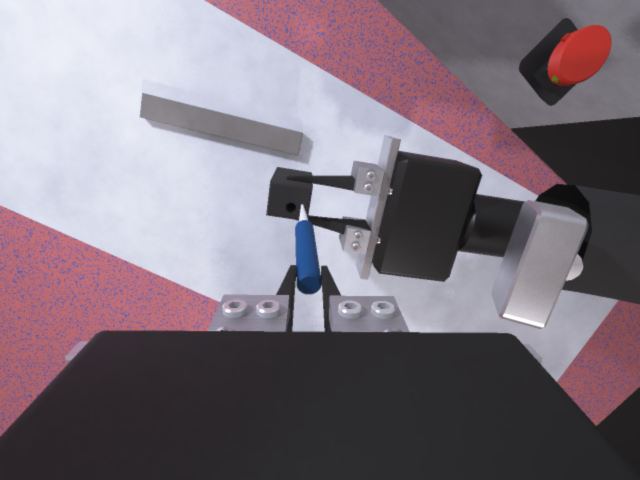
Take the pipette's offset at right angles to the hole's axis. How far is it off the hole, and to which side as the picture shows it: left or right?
7.7 mm to the right
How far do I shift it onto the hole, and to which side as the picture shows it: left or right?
7.7 mm to the left
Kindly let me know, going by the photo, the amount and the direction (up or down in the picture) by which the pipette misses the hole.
Up, 5.7 mm
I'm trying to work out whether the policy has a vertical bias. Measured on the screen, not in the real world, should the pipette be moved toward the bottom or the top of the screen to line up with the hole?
Bottom
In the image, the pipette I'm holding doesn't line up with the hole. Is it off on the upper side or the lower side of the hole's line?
upper
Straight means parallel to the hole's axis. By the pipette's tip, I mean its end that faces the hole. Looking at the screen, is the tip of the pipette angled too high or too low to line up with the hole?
Too high
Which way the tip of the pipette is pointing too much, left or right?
It points too much to the left.
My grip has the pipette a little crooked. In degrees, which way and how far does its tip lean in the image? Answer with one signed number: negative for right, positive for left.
2.5°
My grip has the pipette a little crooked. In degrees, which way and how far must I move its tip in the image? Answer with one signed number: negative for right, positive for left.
-2.5°
